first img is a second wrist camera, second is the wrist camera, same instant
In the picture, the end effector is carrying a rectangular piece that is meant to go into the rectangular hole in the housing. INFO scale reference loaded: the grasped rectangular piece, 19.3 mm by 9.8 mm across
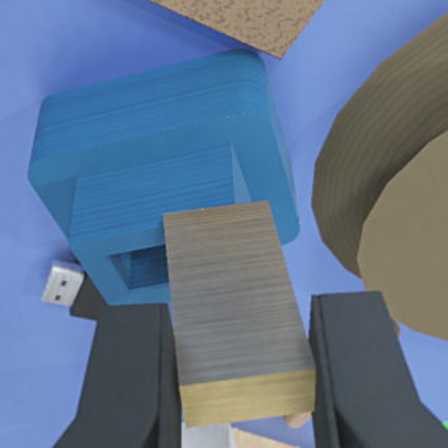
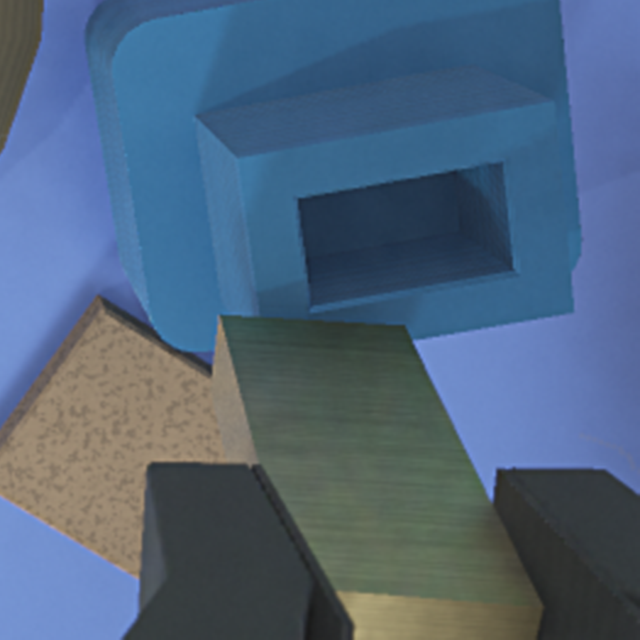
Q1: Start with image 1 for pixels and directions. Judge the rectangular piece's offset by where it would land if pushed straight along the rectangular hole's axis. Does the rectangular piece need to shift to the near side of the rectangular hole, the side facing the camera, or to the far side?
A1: far

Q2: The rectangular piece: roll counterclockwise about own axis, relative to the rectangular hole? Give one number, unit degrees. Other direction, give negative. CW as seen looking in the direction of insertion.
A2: -12

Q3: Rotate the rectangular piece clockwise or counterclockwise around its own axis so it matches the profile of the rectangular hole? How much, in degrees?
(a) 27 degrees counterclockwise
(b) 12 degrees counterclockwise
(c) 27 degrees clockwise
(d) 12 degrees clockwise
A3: b

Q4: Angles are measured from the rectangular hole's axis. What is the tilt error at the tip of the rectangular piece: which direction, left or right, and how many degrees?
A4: Left, 5°

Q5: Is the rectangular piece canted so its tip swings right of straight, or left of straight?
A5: Left

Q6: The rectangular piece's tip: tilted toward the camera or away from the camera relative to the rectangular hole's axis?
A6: away

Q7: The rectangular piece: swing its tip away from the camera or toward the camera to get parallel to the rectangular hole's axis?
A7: toward
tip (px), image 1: [217, 227]
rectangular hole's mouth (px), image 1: [168, 265]
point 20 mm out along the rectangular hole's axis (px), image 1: [167, 351]
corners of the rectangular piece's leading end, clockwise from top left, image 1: [162, 213], [268, 200], [269, 241], [169, 253]
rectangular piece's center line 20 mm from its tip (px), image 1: [231, 302]
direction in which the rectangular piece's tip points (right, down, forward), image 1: [-0.09, -0.63, 0.77]
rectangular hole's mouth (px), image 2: [407, 236]
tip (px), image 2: [305, 358]
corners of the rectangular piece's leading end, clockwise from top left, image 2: [219, 314], [405, 325], [391, 402], [210, 390]
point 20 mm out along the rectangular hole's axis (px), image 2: [493, 306]
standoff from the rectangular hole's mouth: 2.0 mm
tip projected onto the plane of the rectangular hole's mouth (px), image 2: [300, 351]
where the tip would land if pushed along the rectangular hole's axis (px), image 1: [217, 219]

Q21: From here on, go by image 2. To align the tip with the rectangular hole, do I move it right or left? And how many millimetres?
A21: right, 10.8 mm

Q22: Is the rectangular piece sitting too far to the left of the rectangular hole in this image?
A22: Yes

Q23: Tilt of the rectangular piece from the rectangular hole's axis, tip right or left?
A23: right

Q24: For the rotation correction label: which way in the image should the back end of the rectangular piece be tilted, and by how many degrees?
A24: Right, 6°
